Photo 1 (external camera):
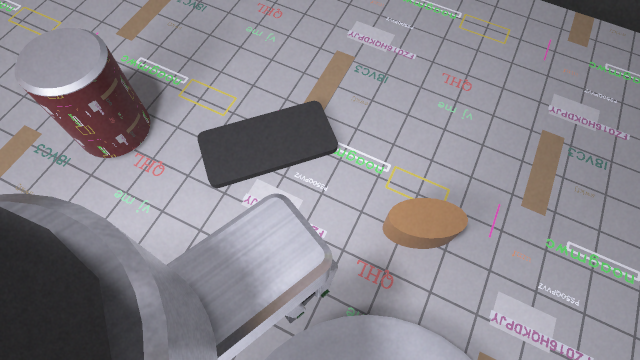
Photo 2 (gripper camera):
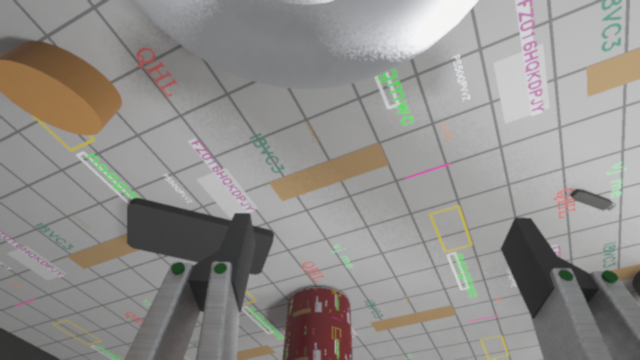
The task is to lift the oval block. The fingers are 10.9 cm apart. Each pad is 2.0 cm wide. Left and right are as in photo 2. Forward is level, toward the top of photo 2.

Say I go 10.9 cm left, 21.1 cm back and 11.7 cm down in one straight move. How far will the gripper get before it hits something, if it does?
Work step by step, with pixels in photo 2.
Path of the gripper's tip: (379, 231) to (241, 285)
Height above the table: 14.3 cm to 2.7 cm
Nothing is in the way.
Answer: All the way
